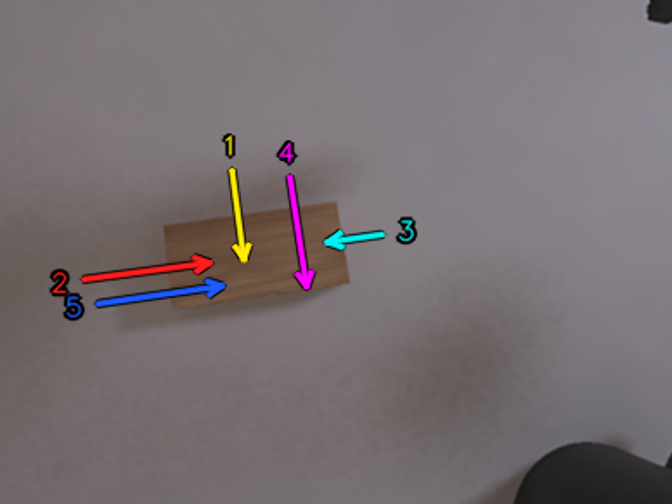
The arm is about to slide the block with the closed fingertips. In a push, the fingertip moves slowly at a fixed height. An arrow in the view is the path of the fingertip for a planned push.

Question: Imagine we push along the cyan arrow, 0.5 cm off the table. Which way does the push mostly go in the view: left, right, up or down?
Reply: left

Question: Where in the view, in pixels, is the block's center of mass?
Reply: (256, 256)

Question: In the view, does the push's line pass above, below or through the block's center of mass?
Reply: Through it

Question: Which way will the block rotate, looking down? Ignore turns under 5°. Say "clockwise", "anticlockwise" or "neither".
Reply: neither
